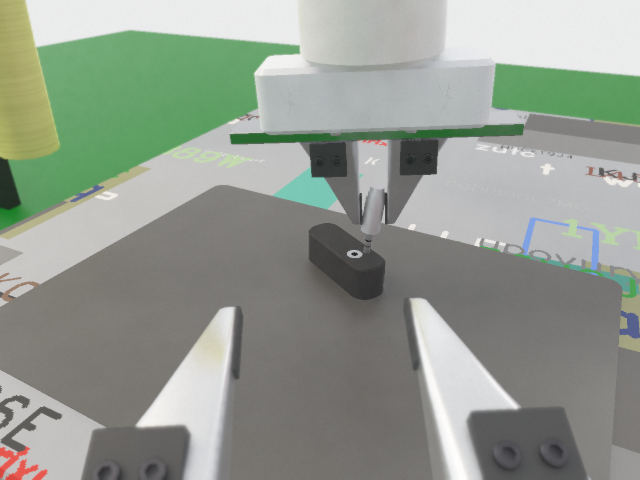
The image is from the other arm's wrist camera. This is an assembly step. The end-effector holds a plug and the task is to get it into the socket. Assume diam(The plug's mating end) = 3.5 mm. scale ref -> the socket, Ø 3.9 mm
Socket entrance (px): [354, 254]
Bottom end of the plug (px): [366, 252]
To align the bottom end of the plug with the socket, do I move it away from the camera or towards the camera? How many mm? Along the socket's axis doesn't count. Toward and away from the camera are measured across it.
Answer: 2 mm away
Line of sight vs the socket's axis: 59 deg
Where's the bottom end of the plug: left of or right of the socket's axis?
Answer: Right
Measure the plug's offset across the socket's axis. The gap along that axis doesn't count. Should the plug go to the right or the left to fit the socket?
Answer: It should go to the left.
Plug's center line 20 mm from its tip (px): [371, 220]
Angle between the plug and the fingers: 9 deg
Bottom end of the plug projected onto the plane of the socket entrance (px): [366, 256]
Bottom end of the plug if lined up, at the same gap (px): [354, 250]
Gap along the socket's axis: 2 mm
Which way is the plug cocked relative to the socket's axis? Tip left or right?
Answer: Left
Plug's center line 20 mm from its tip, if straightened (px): [368, 219]
